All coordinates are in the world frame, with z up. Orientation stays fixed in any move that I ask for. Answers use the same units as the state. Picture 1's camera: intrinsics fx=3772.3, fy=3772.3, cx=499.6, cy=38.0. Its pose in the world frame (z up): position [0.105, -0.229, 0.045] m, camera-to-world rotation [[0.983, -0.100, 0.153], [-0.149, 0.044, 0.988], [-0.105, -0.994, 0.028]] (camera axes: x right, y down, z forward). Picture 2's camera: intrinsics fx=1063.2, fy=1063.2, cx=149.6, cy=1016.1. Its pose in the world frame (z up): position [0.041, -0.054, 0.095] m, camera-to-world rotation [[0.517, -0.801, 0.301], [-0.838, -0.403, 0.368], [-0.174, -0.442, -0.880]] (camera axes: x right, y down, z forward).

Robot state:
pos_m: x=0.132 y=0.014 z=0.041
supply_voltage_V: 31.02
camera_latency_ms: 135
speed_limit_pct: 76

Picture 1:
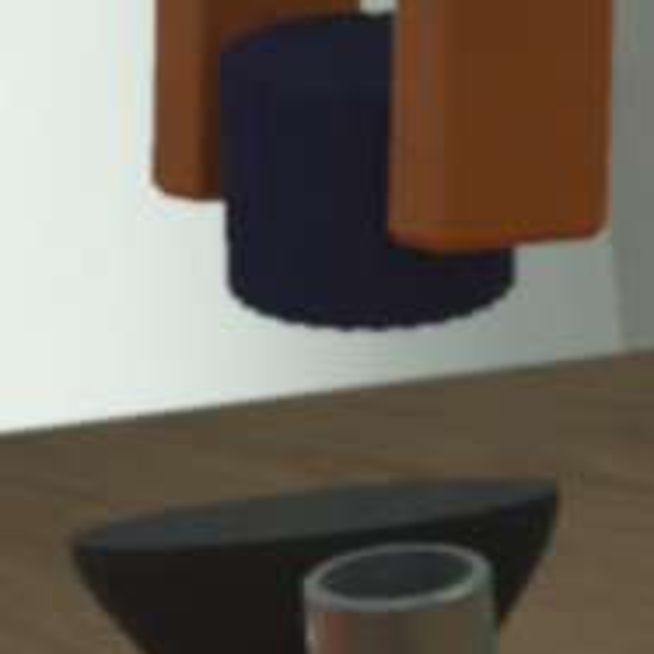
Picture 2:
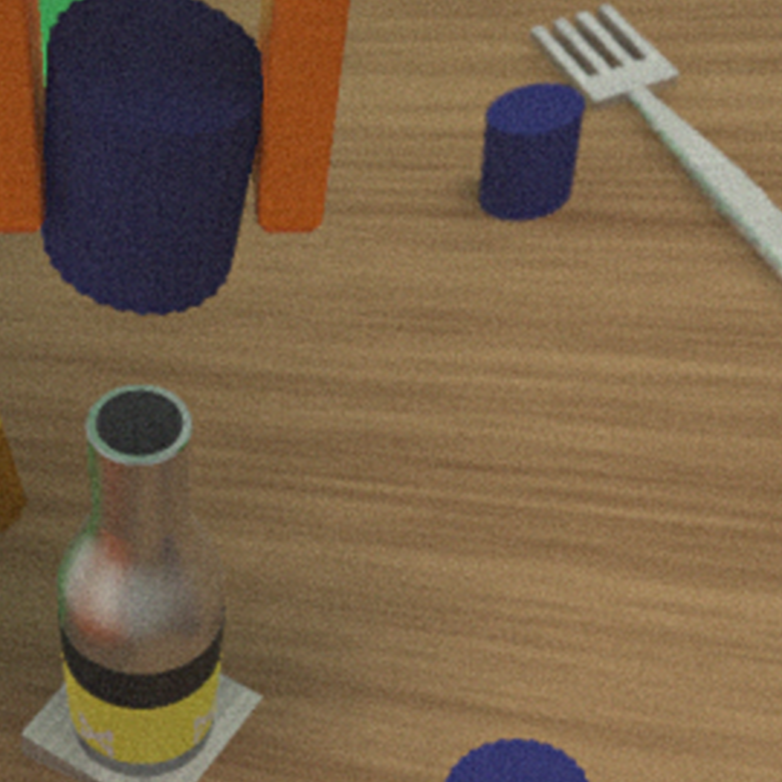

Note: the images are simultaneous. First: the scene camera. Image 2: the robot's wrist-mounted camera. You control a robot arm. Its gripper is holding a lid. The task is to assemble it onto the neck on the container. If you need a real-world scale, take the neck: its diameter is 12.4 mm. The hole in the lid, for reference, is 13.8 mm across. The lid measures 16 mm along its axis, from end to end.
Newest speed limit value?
76%
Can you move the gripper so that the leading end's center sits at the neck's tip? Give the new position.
x=0.132 y=0.018 z=0.021
